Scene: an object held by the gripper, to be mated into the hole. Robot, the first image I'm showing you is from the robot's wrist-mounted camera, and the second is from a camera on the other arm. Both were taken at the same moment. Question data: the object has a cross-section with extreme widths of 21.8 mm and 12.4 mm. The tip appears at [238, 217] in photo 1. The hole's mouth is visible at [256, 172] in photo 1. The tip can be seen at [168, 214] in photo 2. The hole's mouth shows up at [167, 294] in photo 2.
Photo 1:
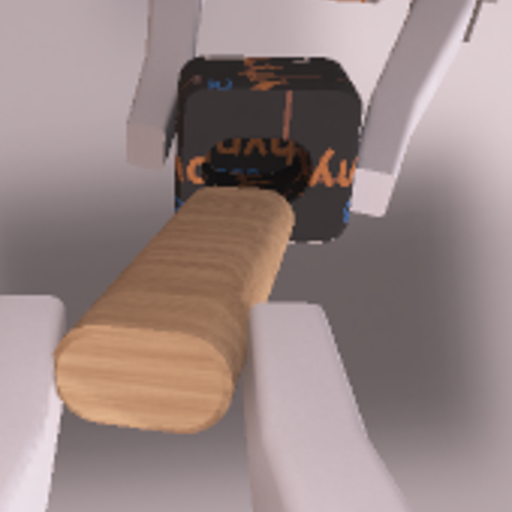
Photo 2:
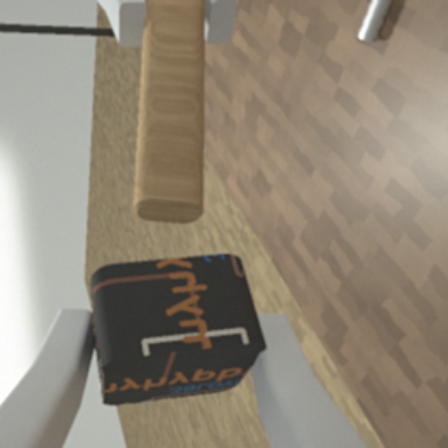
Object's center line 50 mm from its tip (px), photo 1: [198, 283]
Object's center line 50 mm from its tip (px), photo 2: [172, 84]
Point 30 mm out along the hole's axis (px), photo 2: [150, 210]
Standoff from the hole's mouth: 28 mm
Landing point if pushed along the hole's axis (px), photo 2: [186, 292]
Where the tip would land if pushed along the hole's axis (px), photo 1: [231, 171]
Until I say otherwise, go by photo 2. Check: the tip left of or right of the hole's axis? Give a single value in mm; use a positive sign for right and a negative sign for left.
5
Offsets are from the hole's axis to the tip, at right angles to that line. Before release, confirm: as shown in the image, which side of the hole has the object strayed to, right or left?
Right
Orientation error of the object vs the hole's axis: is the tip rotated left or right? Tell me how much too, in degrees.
Left, 13°
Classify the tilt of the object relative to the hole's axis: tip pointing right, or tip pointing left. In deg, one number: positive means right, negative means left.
-13
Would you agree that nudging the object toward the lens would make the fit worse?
No
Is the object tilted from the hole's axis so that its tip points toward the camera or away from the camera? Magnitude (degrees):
Away, 6°
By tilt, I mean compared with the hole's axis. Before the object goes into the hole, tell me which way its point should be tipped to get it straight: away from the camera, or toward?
Toward
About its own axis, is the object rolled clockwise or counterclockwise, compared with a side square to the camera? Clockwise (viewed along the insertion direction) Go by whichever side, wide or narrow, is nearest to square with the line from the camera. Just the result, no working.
Counterclockwise
